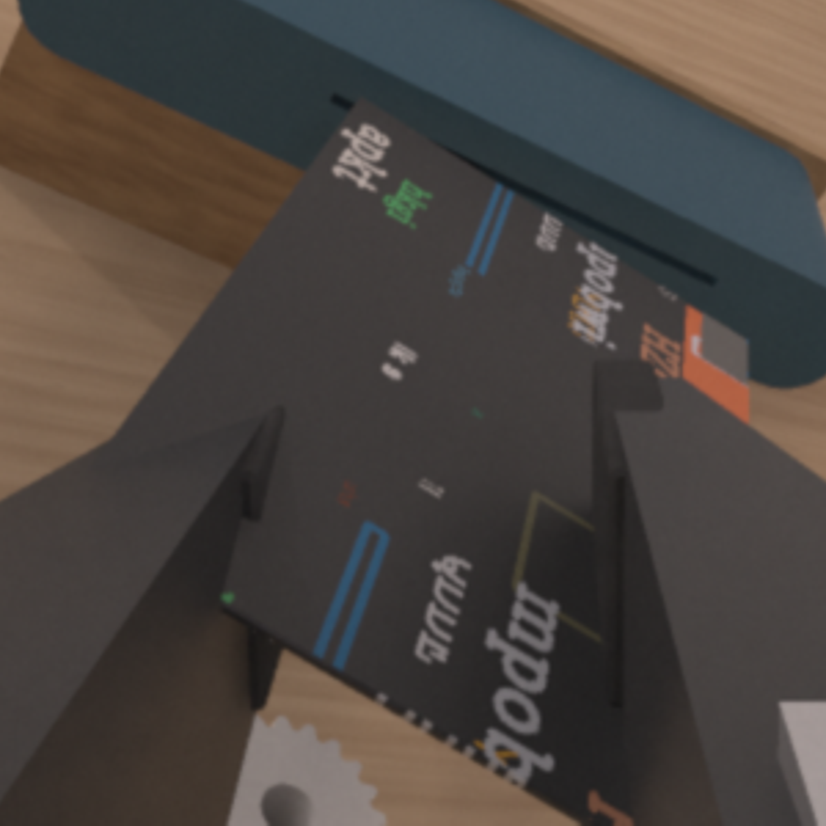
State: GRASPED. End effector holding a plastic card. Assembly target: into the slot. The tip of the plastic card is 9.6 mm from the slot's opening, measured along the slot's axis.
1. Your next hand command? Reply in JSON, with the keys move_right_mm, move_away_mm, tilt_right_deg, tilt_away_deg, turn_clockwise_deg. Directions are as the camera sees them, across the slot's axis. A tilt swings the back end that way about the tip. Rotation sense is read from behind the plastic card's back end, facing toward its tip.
{"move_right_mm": -2.8, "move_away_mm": 1.5, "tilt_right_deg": 7, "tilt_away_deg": 9, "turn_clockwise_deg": -2}
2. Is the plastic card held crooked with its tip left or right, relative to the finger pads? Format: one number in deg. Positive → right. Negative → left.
7
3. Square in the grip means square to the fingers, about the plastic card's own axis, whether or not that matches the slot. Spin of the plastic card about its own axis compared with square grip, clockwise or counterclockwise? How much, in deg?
Clockwise, 32°
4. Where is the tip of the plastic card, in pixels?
(554, 222)
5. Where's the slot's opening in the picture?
(530, 193)
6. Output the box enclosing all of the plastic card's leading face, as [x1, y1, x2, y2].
[367, 102, 737, 339]
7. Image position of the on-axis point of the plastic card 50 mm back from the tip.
(493, 440)
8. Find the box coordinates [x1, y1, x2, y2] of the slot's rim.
[335, 95, 713, 284]
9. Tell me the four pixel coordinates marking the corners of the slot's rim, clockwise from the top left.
(340, 95), (713, 276), (707, 284), (335, 105)
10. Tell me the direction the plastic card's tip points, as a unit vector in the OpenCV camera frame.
[0.12, -0.34, 0.93]
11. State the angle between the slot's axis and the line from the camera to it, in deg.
30°
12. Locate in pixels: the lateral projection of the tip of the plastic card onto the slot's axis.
(530, 234)
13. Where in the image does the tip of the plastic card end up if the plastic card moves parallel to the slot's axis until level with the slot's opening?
(553, 182)
